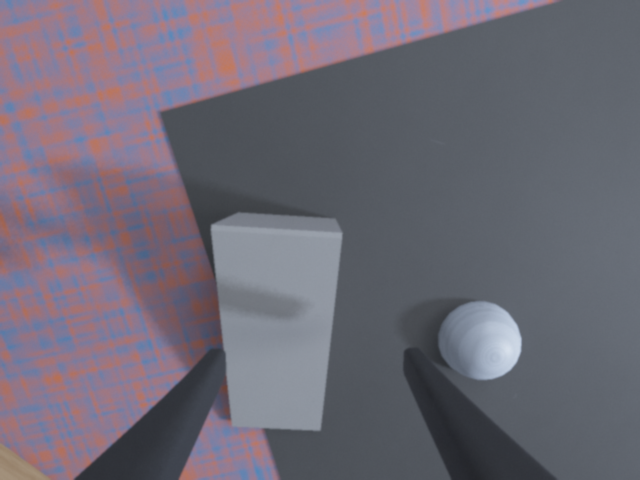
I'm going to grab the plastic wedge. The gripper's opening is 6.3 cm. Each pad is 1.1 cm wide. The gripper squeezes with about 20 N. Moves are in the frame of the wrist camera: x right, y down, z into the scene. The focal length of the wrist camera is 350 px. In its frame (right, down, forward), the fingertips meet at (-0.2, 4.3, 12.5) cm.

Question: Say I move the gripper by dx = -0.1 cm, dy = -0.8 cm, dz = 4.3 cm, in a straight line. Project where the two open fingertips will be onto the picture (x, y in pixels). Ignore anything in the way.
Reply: (248, 314) and (380, 314)

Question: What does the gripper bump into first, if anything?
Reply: The plastic wedge

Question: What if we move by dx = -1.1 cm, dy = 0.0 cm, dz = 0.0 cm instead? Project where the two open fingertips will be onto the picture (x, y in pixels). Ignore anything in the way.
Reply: (195, 361) and (373, 360)
